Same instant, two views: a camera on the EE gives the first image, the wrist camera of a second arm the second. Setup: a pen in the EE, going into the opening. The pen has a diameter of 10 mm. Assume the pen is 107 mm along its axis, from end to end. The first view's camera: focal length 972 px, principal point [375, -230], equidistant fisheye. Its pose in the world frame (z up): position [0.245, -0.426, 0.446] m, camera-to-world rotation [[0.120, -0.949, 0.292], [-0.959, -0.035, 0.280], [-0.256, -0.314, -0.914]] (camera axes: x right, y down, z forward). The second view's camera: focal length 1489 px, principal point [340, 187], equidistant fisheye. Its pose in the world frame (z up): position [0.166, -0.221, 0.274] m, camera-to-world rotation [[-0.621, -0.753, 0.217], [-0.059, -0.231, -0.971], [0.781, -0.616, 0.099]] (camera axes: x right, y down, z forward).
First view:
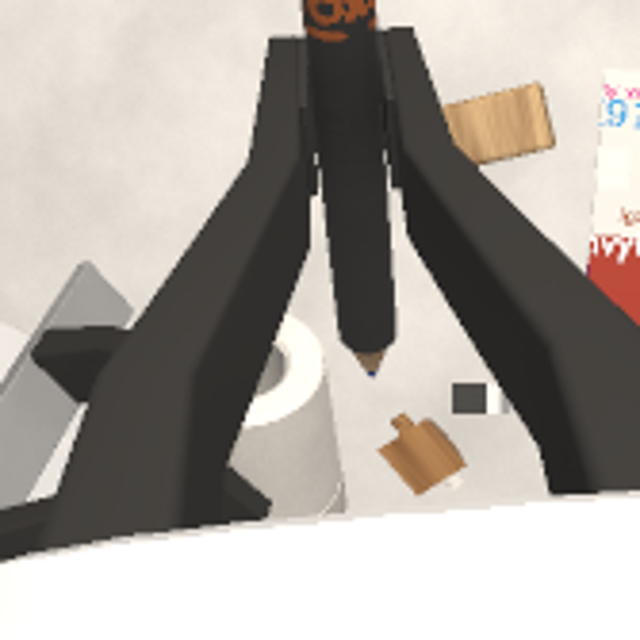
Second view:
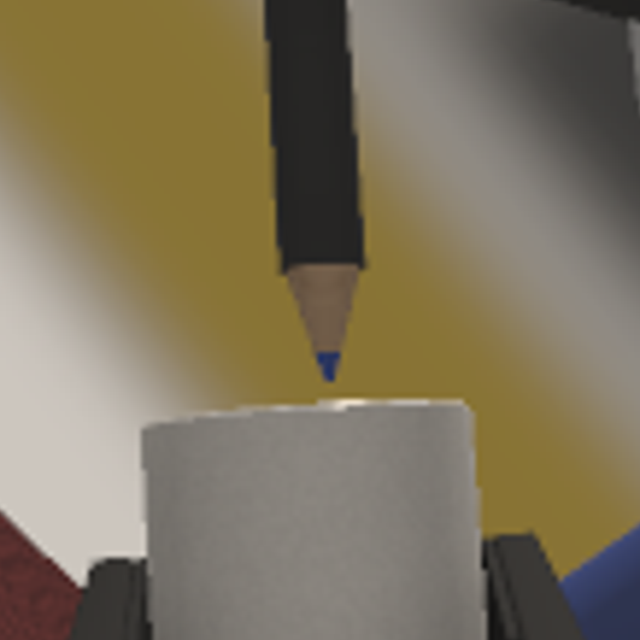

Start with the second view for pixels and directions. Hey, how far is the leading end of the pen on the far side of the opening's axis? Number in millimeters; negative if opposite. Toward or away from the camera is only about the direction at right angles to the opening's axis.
26.1
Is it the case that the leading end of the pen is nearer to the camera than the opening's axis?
no
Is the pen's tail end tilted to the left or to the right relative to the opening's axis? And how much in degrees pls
0.0°
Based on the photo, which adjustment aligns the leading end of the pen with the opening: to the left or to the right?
left
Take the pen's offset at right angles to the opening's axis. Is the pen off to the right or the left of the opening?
It's off to the right.
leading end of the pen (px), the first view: [372, 376]
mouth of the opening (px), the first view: [242, 362]
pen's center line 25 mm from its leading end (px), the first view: [363, 285]
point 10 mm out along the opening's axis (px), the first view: [235, 330]
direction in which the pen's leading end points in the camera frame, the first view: [0.05, 0.96, 0.28]
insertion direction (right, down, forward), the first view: [0.05, 0.96, 0.28]
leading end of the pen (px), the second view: [329, 381]
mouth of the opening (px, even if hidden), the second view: [305, 418]
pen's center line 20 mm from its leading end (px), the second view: [318, 208]
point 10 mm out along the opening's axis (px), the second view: [299, 313]
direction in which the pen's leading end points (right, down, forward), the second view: [0.07, 0.97, -0.23]
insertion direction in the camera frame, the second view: [0.07, 0.97, -0.23]
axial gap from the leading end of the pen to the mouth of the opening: 5.9 mm
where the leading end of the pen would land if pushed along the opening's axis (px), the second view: [333, 434]
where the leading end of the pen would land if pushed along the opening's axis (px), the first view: [374, 395]
